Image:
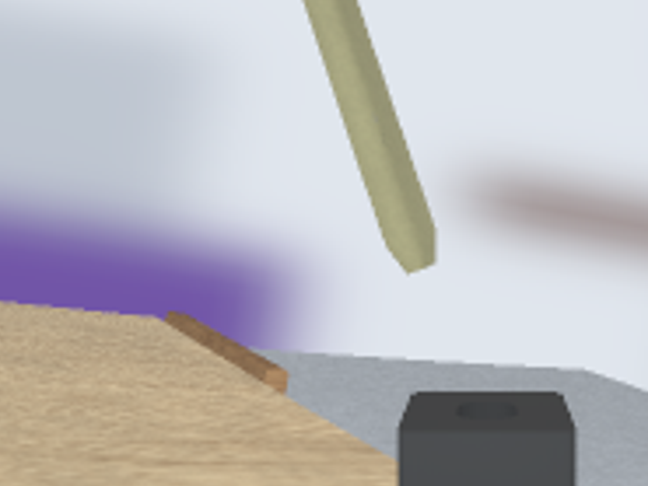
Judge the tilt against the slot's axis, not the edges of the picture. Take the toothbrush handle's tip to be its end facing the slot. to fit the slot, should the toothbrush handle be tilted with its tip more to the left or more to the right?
left
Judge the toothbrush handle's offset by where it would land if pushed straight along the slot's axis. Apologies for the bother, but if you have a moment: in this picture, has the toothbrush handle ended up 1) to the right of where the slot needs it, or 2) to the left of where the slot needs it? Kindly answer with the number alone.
2
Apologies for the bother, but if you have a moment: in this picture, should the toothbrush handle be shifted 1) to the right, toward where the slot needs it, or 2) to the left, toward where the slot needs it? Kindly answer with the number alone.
1
